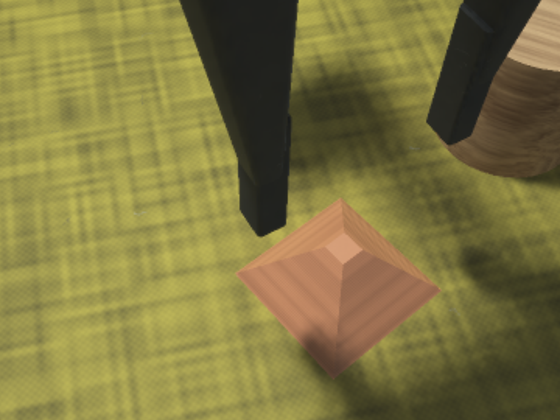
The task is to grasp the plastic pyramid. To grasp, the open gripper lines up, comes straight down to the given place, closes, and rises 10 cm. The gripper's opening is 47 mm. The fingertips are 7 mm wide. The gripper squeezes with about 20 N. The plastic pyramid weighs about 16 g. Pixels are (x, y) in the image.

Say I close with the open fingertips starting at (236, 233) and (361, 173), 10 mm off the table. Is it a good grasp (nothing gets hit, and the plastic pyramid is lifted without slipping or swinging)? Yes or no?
No
